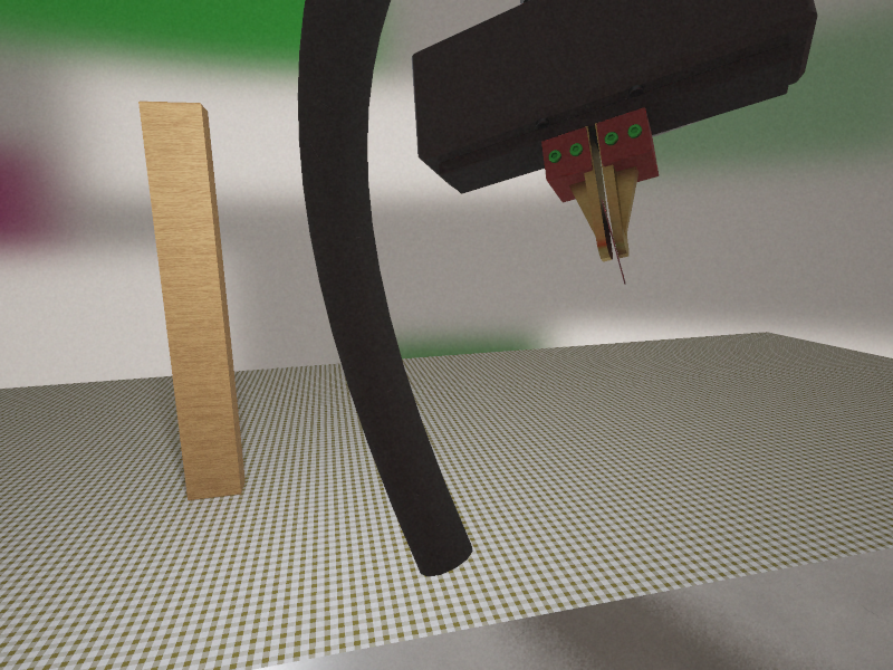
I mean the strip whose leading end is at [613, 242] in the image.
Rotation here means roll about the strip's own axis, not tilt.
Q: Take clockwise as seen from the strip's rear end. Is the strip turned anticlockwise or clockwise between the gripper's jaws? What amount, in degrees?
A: 4 deg clockwise
